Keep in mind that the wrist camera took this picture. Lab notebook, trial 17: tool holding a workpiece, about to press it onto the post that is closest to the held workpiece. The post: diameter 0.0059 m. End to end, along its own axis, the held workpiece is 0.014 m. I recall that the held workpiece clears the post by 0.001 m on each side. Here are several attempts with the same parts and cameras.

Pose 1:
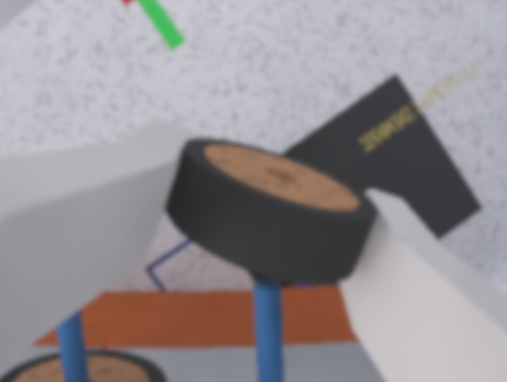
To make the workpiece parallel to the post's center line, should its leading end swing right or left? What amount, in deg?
right, 21°
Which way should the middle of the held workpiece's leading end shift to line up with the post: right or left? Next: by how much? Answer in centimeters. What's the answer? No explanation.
right, 0.12 cm
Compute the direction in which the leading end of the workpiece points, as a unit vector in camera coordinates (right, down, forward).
[-0.32, 0.93, 0.15]

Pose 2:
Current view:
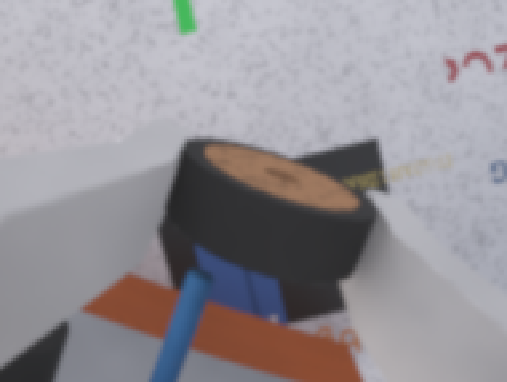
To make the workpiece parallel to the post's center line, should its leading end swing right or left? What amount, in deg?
0°
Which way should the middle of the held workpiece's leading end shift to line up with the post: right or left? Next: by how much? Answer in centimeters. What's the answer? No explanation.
left, 0.86 cm
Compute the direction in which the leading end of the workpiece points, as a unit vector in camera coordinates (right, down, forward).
[-0.32, 0.93, 0.15]

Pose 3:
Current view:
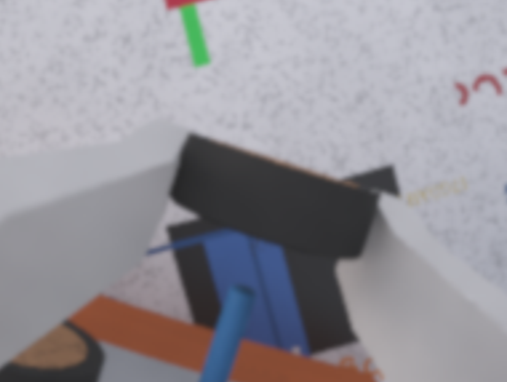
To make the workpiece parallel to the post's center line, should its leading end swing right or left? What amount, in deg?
0°
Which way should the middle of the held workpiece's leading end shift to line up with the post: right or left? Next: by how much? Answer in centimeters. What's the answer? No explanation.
right, 0.01 cm
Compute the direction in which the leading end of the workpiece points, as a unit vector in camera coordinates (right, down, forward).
[-0.31, 0.95, -0.04]

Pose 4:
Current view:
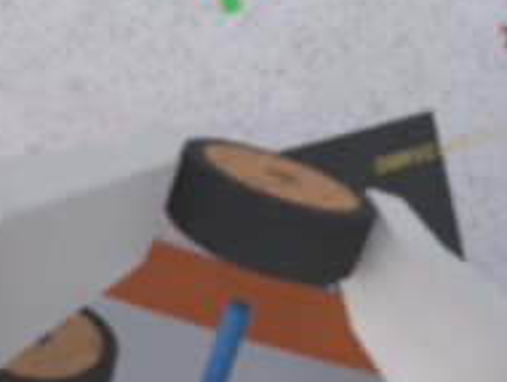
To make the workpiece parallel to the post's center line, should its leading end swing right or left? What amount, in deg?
right, 2°
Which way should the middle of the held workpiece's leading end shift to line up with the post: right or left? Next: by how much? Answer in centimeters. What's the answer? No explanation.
right, 0.04 cm
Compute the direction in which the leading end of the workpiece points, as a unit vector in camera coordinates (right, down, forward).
[-0.32, 0.93, 0.15]

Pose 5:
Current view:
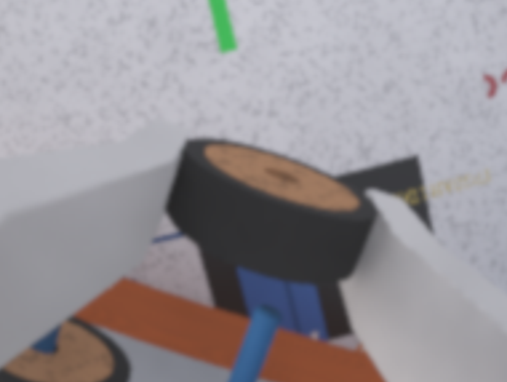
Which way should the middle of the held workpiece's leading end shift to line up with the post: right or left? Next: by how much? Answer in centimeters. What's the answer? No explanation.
right, 0.72 cm
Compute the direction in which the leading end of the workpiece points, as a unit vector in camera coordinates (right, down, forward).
[-0.32, 0.93, 0.15]

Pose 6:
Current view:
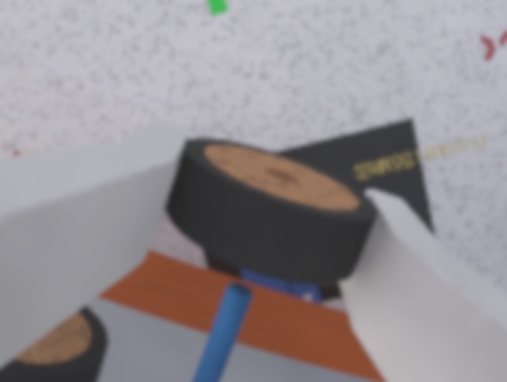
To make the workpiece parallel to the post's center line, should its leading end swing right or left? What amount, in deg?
0°
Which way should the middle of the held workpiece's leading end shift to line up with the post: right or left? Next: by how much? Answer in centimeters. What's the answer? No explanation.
0.00 cm
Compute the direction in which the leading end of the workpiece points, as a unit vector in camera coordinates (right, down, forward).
[-0.32, 0.93, 0.15]

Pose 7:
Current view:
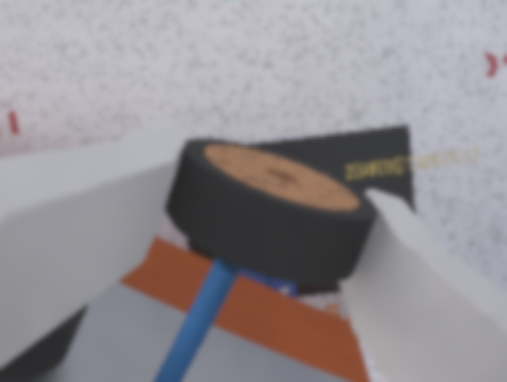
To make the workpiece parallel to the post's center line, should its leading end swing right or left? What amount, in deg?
left, 7°
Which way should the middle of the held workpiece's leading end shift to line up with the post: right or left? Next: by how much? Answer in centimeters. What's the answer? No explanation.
left, 0.32 cm
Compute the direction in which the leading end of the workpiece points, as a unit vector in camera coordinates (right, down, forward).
[-0.32, 0.93, 0.15]

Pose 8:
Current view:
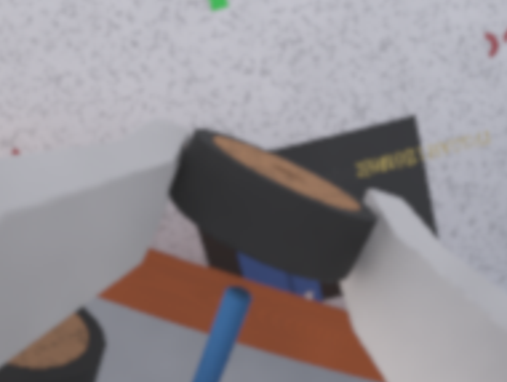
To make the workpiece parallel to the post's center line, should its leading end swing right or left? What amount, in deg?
right, 6°
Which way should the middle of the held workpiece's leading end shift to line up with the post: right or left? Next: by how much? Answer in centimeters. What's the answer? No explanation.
right, 0.08 cm
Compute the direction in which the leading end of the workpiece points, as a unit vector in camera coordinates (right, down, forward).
[-0.43, 0.90, 0.08]
